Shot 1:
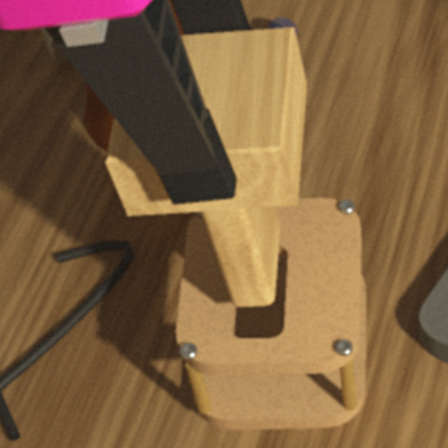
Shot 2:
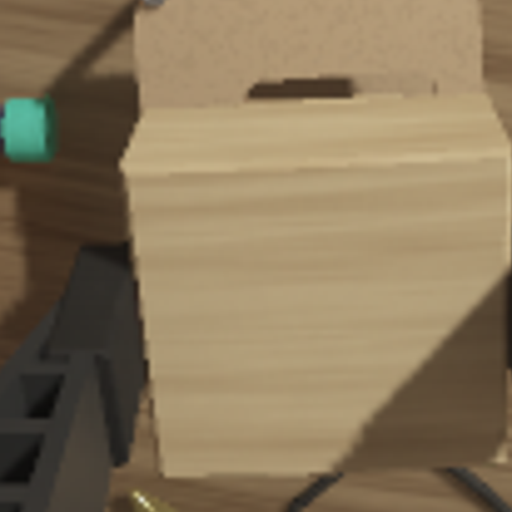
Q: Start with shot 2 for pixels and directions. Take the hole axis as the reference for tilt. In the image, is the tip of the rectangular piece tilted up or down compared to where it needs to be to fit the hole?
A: up
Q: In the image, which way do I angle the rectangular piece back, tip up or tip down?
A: Tip down
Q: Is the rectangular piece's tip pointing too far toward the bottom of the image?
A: No
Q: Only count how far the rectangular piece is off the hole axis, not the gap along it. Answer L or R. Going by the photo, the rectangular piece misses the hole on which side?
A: L
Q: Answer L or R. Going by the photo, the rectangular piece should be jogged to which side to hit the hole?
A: R
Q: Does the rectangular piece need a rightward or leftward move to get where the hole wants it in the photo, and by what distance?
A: Rightward, 5.0 mm
